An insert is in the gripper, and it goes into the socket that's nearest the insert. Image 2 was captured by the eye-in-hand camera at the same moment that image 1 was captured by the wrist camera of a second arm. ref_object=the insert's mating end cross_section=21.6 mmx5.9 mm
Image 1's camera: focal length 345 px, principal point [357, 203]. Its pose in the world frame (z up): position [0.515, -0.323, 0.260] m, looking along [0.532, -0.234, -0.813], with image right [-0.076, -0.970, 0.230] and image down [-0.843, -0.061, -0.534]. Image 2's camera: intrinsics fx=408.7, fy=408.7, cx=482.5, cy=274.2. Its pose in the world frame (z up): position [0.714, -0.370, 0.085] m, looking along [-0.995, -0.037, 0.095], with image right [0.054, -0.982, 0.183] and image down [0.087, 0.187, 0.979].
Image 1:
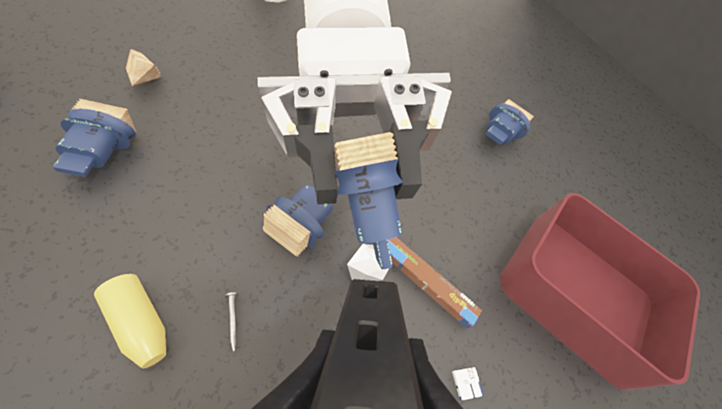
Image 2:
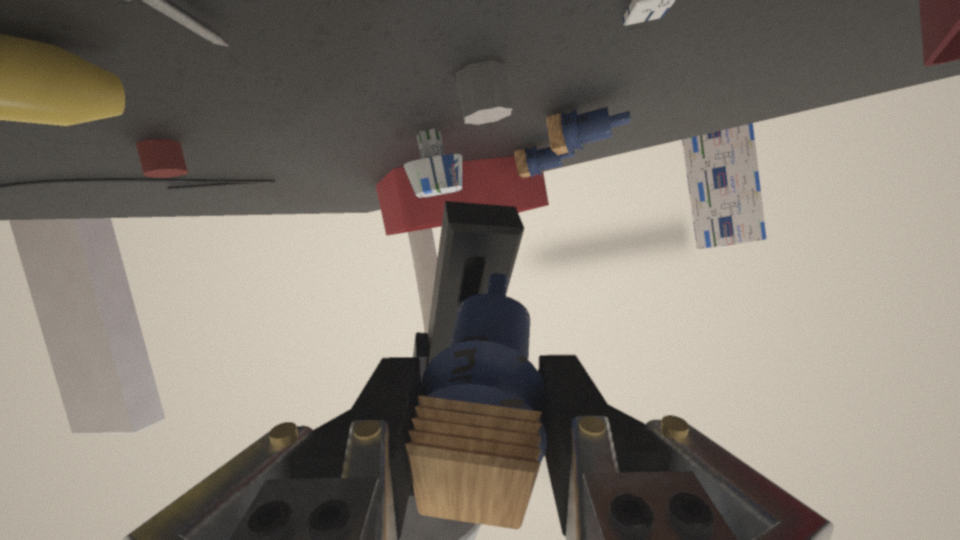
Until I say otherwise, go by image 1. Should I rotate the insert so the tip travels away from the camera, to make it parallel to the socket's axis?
No
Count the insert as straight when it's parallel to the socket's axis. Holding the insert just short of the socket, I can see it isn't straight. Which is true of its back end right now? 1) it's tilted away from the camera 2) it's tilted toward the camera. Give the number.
2
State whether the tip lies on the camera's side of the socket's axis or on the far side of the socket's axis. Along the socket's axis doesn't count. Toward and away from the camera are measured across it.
Far side
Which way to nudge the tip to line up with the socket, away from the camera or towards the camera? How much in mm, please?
Towards, 5.5 mm
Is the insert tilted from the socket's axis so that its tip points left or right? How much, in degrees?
Right, 15 degrees
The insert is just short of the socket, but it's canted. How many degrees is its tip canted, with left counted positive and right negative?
-15°
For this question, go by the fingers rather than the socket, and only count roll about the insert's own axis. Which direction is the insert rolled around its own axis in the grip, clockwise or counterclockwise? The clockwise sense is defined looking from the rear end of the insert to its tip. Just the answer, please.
Clockwise
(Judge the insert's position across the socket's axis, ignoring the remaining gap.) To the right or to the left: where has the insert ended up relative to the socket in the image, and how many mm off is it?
To the right, 5.6 mm
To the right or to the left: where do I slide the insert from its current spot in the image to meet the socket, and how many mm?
To the left, 5.6 mm
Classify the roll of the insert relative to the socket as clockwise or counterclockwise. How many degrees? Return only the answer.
Counterclockwise, 8 degrees
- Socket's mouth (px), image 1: [370, 291]
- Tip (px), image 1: [384, 263]
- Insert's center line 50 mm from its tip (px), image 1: [364, 165]
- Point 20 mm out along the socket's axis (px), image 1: [373, 250]
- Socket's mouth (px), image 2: [472, 283]
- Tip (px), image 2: [497, 296]
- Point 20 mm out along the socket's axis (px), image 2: [480, 323]
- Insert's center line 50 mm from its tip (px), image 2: [476, 444]
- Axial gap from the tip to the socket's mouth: 12.9 mm
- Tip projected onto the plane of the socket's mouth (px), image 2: [490, 272]
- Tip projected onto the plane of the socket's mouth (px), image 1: [382, 288]
